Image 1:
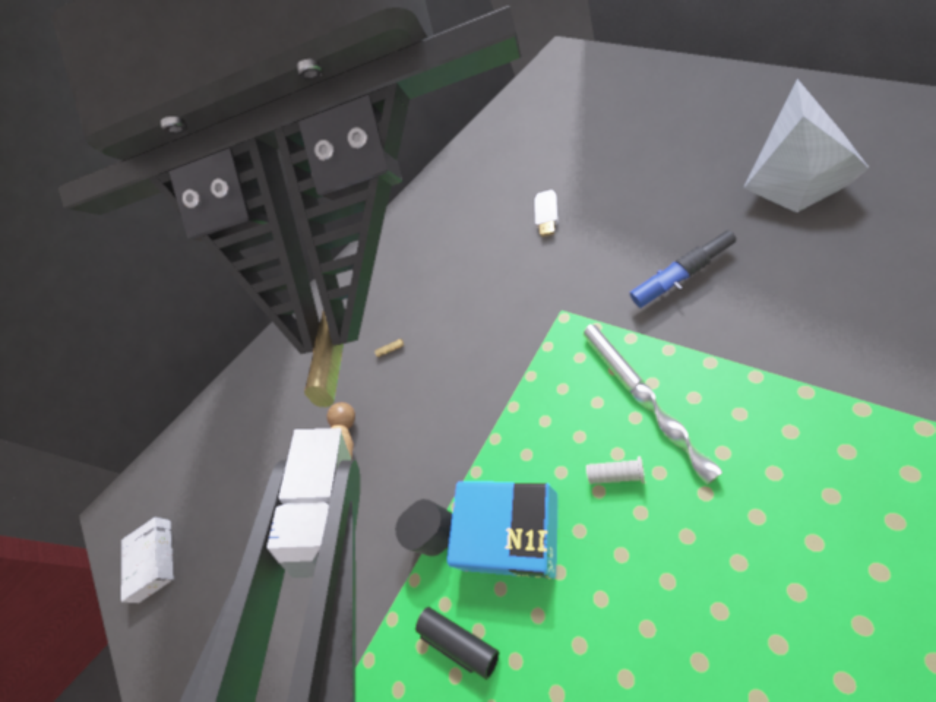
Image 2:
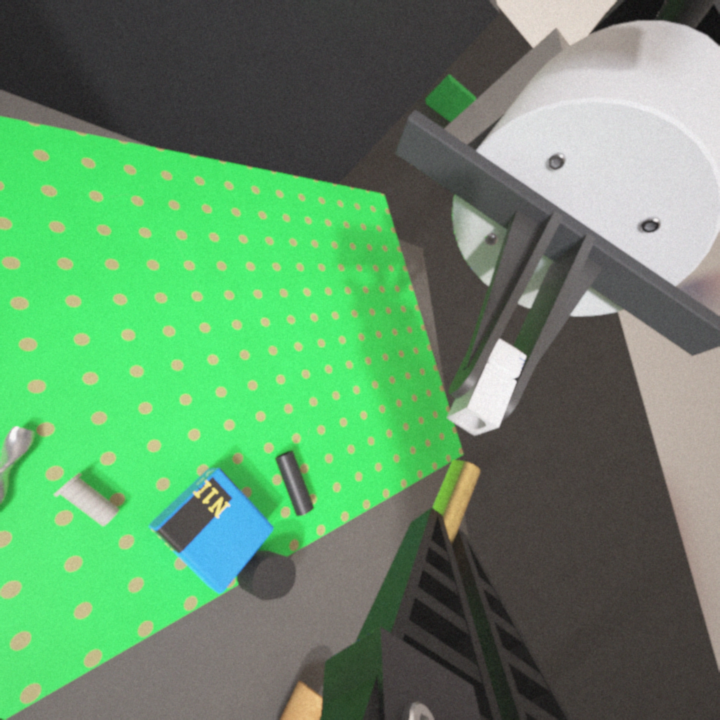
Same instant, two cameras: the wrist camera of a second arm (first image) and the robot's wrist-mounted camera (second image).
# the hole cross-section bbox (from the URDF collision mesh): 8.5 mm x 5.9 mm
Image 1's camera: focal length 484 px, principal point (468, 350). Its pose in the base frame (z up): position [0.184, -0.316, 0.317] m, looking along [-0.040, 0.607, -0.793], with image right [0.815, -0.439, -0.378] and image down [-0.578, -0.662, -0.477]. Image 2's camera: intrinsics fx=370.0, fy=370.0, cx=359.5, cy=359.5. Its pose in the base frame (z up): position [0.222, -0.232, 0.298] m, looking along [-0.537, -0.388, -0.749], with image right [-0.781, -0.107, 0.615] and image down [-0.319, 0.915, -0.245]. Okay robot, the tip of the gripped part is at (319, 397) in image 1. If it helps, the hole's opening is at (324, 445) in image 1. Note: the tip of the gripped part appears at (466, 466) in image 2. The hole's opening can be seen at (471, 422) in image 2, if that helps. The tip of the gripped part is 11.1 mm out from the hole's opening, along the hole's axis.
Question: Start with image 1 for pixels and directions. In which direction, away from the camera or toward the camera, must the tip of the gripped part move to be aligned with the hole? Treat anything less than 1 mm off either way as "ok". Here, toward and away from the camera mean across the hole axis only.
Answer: ok

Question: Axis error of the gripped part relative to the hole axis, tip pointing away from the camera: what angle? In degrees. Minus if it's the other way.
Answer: -2

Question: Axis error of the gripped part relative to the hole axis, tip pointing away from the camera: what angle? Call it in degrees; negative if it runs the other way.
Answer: -2

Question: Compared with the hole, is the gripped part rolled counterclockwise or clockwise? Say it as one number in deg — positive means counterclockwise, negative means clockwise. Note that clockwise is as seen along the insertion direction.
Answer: -19

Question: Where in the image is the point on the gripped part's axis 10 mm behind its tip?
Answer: (326, 363)

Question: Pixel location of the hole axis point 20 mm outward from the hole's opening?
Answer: (338, 369)

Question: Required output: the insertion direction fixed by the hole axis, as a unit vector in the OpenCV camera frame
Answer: [0.04, 0.74, -0.67]

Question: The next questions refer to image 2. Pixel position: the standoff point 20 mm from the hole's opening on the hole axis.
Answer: (439, 495)

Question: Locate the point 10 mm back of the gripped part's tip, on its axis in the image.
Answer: (449, 506)

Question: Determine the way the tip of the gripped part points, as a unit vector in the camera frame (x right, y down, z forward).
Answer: [0.48, -0.79, 0.39]

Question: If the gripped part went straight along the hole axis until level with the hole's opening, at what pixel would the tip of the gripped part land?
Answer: (482, 426)

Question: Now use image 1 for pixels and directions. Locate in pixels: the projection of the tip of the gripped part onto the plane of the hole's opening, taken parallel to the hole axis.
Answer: (310, 442)
